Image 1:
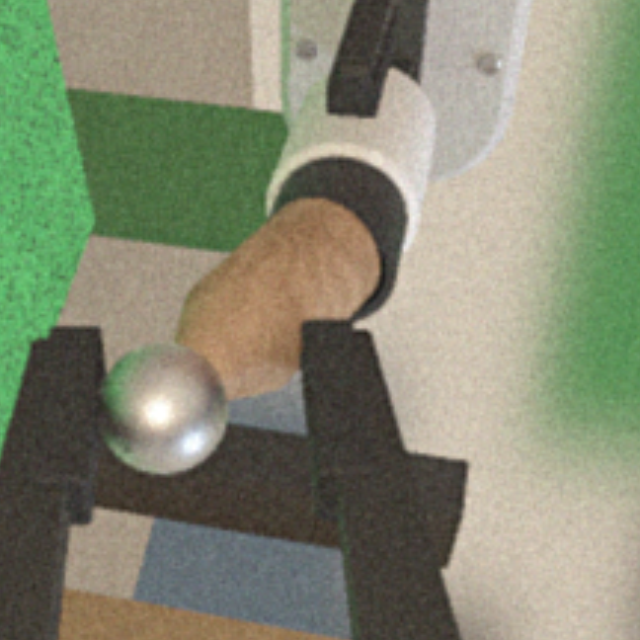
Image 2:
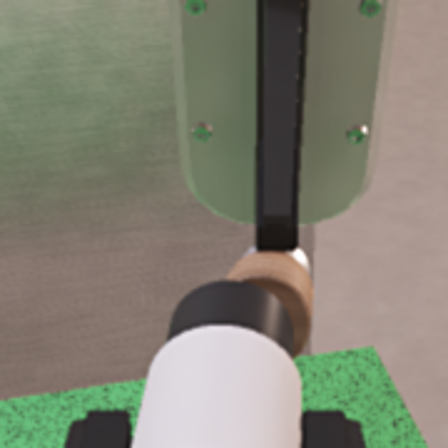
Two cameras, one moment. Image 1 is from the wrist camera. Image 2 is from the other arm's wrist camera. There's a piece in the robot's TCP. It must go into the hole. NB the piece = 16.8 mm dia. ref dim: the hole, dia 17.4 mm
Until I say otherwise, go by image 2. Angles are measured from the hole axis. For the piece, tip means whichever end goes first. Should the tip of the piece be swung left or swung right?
It should be swung right.
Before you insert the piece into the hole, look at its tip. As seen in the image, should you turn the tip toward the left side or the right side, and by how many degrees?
The right side, 3 degrees
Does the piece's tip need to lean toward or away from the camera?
It needs to lean away from the camera.
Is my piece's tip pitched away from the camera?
No.
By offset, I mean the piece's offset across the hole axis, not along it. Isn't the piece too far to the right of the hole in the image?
Yes
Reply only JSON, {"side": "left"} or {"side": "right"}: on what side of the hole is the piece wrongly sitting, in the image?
{"side": "right"}
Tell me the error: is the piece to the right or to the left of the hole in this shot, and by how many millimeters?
To the right, 4.5 millimeters
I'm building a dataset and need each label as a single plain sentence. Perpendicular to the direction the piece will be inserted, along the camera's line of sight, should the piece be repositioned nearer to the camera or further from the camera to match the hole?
It should be repositioned further from the camera.
